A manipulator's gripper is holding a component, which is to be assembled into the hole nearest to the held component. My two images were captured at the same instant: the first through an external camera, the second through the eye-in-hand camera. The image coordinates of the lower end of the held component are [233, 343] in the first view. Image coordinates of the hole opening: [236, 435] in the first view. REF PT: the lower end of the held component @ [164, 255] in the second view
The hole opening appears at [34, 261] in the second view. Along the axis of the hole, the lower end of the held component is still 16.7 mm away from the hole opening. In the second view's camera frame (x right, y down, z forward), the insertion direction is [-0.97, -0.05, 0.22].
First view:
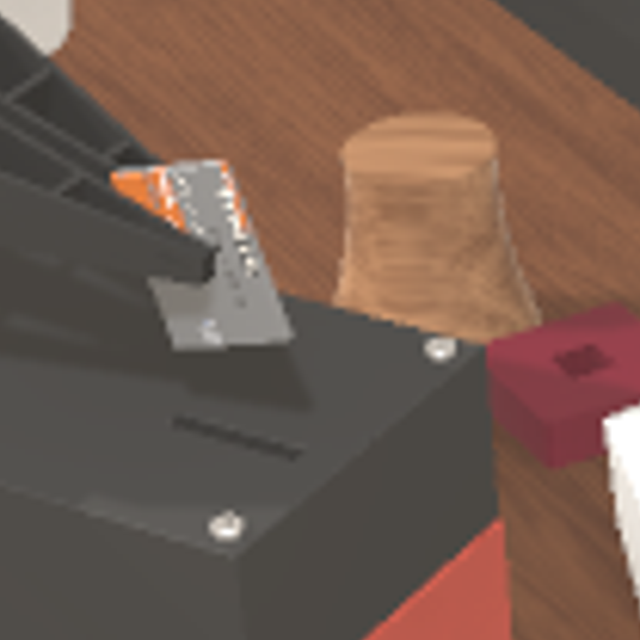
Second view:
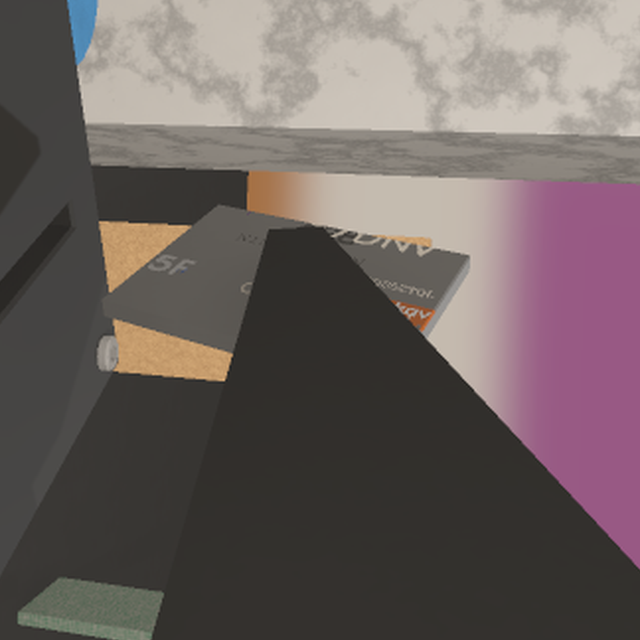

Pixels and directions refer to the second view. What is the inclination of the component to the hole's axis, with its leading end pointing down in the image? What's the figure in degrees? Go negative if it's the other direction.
-8.8
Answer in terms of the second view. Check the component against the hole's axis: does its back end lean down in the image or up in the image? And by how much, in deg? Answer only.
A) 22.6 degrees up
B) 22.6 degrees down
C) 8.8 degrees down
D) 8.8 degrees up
C
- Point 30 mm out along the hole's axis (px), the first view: [219, 278]
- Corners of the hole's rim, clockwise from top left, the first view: [168, 423], [181, 413], [305, 448], [293, 459]
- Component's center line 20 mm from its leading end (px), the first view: [192, 234]
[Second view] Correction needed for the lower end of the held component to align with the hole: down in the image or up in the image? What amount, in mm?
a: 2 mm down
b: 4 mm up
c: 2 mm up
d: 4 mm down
a
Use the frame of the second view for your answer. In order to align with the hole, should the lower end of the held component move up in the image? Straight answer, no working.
No
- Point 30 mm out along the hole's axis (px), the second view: [279, 276]
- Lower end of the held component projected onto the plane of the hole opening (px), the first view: [243, 430]
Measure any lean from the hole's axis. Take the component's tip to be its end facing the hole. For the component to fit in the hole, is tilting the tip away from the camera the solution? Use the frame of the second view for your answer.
No
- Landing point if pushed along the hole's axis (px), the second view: [31, 247]
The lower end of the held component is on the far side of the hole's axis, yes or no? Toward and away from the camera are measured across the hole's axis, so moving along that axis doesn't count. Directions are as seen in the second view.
No
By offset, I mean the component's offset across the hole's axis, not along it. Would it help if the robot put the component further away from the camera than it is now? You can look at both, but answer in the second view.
Yes
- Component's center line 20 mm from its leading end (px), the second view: [323, 293]
